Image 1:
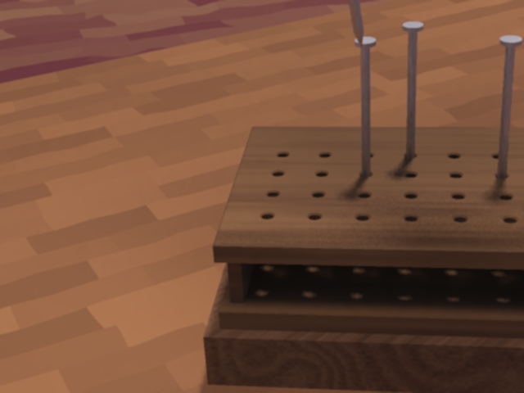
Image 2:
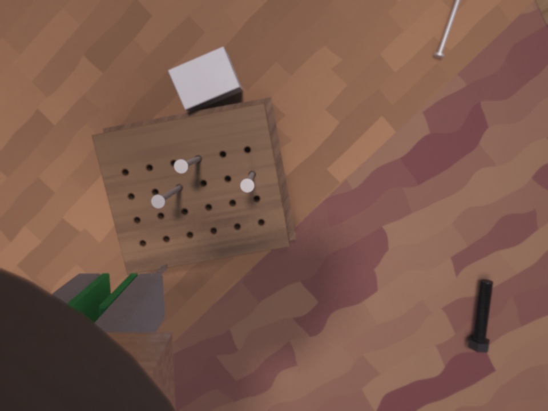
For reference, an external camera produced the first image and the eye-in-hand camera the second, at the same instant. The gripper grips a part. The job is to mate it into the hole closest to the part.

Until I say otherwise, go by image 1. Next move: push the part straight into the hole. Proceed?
No. Tilt the part's rear end 9° right, pivoting on its leading end. Then push it straight in.
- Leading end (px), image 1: (361, 46)
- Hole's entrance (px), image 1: (362, 217)
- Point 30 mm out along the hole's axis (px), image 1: (361, 83)
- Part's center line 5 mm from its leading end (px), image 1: (357, 21)
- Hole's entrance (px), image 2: (189, 235)
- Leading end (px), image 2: (167, 264)
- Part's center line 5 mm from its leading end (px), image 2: (161, 270)
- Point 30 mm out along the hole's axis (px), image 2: (172, 257)
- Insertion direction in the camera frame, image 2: [0.00, -0.18, 0.98]
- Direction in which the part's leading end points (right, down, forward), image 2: [0.14, -0.21, 0.97]
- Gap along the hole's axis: 37.6 mm
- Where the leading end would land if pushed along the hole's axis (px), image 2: (189, 235)
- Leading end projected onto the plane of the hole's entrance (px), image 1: (362, 217)
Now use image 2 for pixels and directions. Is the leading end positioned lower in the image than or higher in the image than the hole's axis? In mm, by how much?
Lower, 0.2 mm
